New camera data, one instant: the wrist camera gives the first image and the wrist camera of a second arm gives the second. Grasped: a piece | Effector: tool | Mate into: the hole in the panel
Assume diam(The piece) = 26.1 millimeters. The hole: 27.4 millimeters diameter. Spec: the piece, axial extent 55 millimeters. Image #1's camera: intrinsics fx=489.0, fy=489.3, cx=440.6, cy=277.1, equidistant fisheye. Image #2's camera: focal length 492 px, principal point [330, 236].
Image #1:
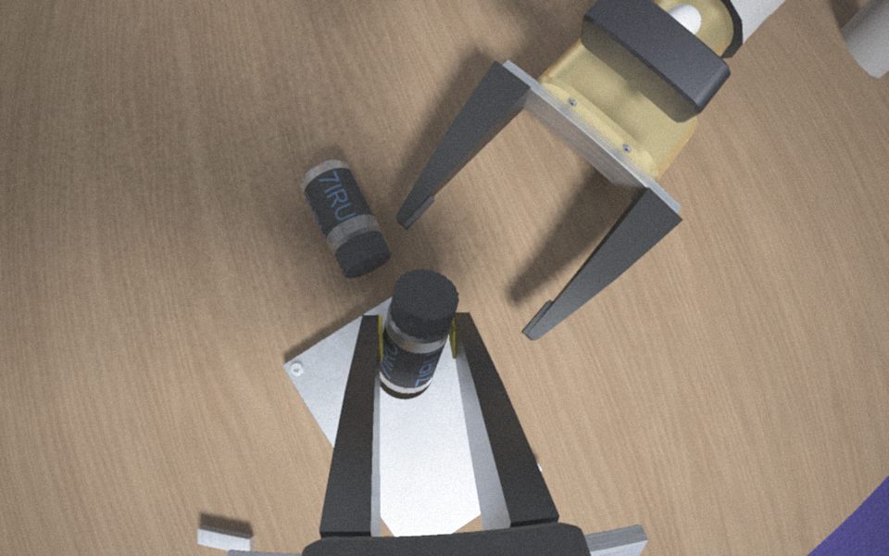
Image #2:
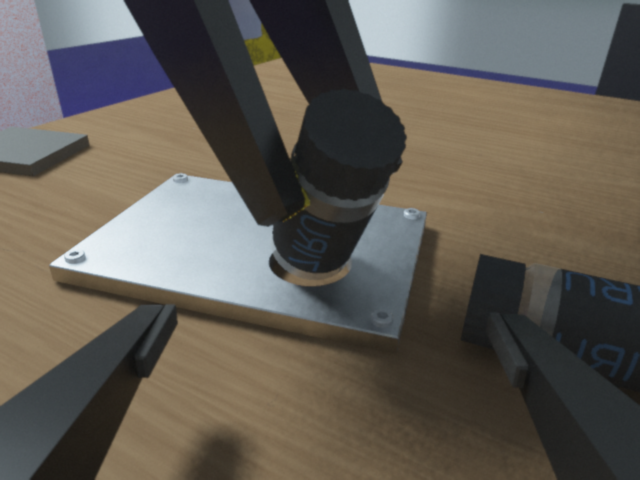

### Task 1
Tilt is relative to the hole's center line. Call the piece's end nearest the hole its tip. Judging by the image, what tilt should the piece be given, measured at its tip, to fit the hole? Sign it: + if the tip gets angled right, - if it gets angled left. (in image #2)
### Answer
11°

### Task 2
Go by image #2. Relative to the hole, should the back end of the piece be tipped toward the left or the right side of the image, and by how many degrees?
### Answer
Toward the left side, 11 degrees

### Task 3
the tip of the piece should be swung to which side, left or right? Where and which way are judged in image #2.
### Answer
right

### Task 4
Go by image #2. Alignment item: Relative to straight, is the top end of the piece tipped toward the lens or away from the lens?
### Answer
The top end is tipped 27° toward the lens.

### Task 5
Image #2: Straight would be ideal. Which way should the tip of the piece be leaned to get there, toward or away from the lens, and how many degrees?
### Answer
Toward the lens, 27°

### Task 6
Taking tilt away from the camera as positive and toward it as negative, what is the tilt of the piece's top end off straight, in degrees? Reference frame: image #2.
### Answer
-27°
